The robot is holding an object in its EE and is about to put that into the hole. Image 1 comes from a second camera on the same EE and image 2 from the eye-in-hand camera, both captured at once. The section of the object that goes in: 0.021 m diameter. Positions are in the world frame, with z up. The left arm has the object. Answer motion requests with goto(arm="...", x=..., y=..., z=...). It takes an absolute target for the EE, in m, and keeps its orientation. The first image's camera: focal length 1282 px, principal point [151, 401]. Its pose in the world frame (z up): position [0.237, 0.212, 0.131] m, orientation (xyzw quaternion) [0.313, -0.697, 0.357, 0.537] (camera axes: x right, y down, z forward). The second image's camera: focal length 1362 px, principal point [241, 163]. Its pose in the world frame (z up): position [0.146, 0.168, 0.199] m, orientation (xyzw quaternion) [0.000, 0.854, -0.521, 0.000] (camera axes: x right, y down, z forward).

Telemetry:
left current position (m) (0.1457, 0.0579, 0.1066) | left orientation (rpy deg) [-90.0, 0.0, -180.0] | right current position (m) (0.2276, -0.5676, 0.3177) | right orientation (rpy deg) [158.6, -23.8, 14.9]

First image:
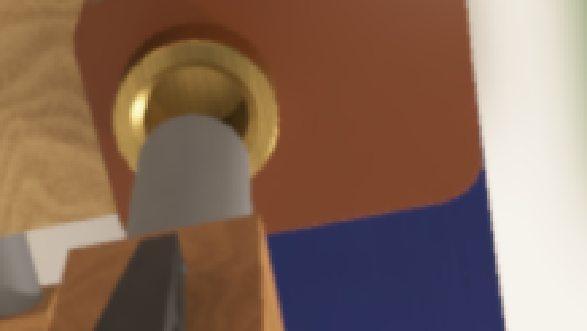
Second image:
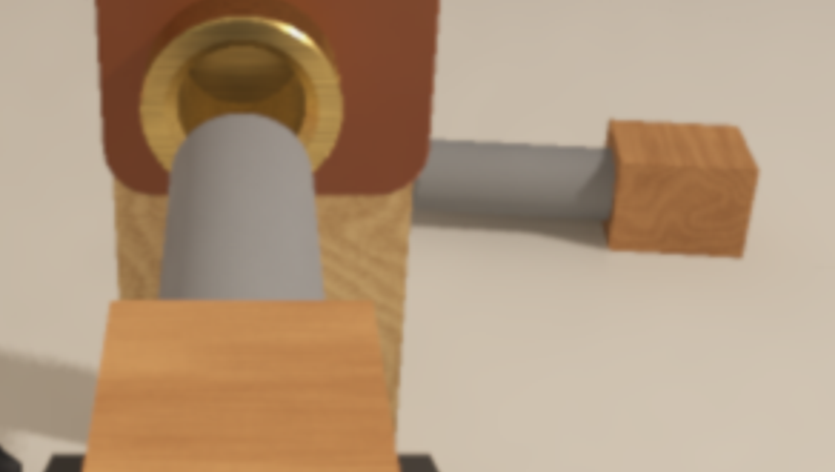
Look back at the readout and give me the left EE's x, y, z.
(0.1457, 0.0579, 0.1066)
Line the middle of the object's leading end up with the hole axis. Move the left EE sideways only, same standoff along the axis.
goto(arm="left", x=0.1457, y=0.0579, z=0.1064)
